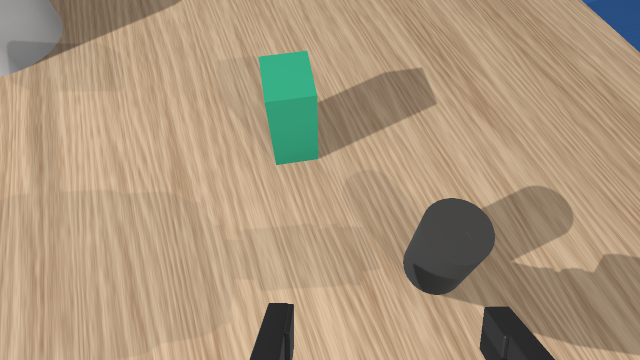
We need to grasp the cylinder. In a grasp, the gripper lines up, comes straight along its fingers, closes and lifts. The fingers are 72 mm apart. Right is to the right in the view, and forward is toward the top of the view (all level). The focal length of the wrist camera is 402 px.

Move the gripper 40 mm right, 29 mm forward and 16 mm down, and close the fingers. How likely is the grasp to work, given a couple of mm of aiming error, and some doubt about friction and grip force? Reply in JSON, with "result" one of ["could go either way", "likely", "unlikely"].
{"result": "unlikely"}

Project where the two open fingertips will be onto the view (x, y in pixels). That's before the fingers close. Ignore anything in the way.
(385, 265) and (544, 267)

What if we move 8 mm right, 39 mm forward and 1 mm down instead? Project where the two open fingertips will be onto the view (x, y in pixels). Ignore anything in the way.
(315, 232) and (480, 234)

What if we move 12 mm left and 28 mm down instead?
(271, 336) and (433, 339)

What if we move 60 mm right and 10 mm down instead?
(442, 329) and (621, 332)

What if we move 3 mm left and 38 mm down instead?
(293, 341) and (448, 343)

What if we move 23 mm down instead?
(297, 335) and (463, 338)
